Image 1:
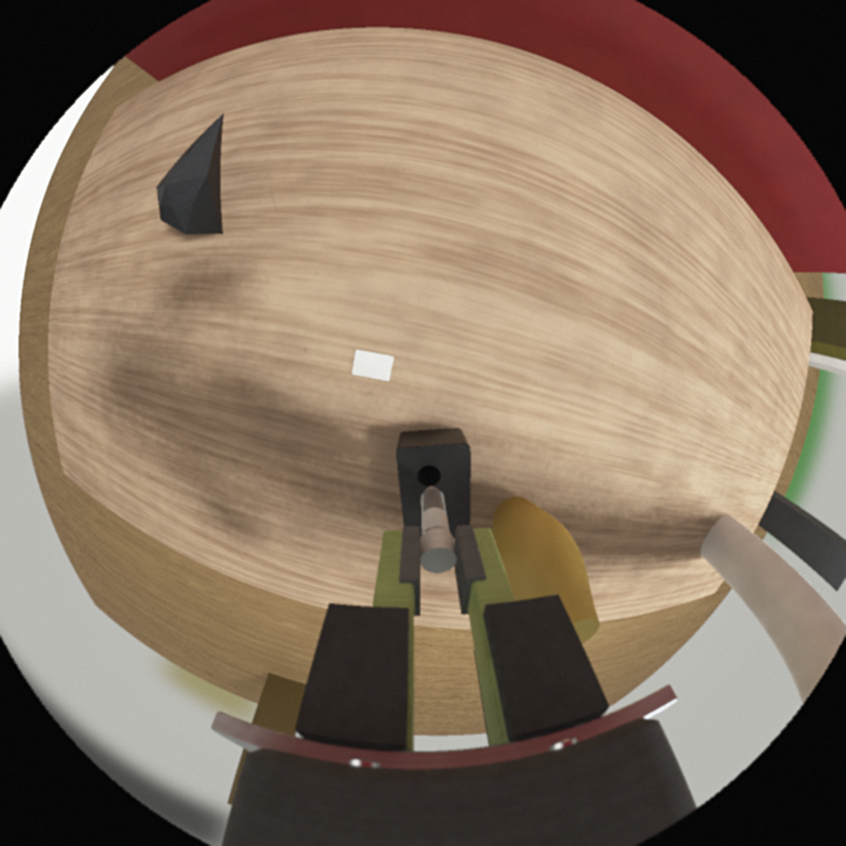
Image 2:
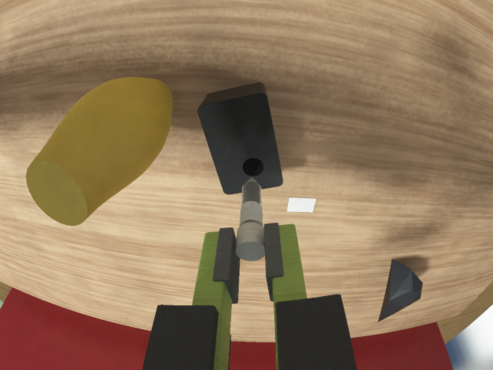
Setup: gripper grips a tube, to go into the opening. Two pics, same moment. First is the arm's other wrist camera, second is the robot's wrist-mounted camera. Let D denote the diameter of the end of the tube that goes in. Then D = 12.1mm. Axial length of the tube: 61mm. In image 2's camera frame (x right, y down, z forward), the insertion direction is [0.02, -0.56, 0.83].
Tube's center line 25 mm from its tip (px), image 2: (251, 203)
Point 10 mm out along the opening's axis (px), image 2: (253, 174)

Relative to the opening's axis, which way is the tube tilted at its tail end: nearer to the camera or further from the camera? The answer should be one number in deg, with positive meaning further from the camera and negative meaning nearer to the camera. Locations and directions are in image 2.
0

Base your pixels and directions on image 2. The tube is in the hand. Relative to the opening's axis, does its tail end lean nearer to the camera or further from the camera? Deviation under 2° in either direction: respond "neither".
neither
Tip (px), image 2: (251, 179)
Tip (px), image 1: (431, 488)
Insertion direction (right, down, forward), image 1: [-0.02, -0.28, 0.96]
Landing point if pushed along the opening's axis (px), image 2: (251, 167)
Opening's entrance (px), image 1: (428, 476)
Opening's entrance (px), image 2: (253, 167)
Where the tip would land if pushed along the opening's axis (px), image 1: (430, 476)
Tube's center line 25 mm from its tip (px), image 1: (433, 512)
